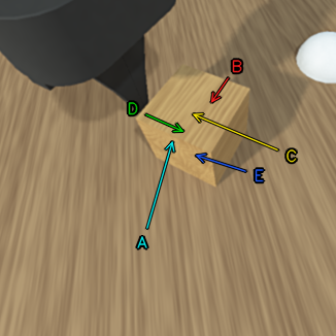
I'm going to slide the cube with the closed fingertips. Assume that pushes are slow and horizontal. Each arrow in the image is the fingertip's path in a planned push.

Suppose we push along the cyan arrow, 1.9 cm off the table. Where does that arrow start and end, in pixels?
From (147, 228) to (172, 142)

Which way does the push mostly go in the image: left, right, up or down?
up

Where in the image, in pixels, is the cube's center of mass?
(199, 125)

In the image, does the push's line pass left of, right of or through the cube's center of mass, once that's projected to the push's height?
Left of it

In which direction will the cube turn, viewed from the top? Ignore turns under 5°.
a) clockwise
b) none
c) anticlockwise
a
